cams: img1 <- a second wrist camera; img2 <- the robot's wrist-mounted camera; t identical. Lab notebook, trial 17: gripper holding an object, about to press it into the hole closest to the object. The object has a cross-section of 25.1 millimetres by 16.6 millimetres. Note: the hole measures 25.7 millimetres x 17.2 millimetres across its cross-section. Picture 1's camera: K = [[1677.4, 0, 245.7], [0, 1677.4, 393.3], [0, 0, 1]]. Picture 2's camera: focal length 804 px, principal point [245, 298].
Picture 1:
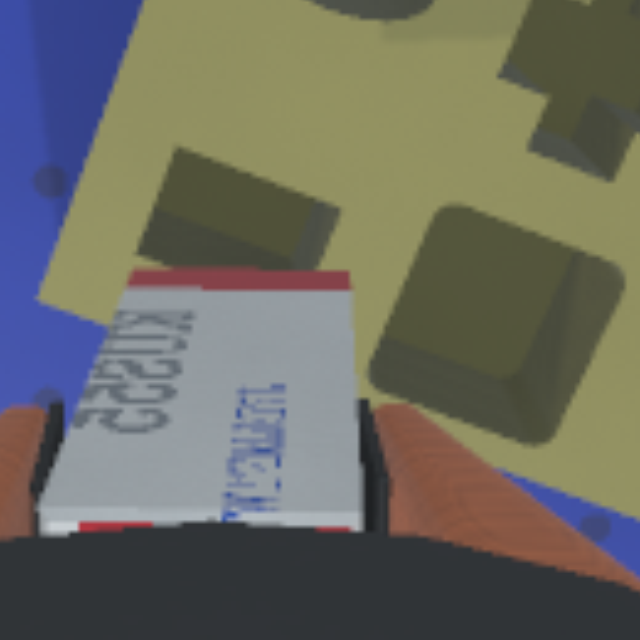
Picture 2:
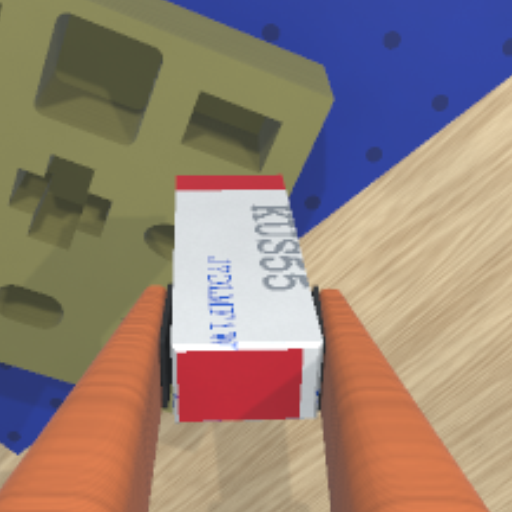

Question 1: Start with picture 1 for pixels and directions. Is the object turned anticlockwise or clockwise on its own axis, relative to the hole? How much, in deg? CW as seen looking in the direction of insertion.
21.1 degrees anticlockwise
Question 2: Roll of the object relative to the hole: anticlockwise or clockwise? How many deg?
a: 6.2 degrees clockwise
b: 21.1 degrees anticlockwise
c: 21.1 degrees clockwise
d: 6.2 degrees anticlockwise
b
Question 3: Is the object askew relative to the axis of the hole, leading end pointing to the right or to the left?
right
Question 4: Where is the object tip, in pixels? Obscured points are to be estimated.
[241, 335]
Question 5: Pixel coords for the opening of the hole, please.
[238, 231]
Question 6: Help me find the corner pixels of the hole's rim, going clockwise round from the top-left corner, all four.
[176, 145], [342, 208], [298, 315], [135, 254]
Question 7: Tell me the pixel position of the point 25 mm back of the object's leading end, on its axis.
[230, 409]
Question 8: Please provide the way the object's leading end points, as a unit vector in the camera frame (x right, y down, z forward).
[0.04, -0.34, 0.94]
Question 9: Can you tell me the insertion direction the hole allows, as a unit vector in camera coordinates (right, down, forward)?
[-0.01, -0.34, 0.94]
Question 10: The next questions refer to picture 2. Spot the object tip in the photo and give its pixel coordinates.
[229, 205]
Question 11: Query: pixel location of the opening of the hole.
[231, 133]
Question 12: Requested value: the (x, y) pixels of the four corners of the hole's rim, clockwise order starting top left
[200, 90], [282, 122], [260, 173], [180, 143]
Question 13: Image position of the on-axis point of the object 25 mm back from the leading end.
[234, 255]
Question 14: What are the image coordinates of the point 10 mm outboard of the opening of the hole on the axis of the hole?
[230, 145]
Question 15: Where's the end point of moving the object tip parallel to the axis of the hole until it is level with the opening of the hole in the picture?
[230, 132]
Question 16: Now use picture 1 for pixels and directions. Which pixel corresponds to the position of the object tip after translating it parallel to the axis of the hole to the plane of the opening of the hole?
[239, 232]
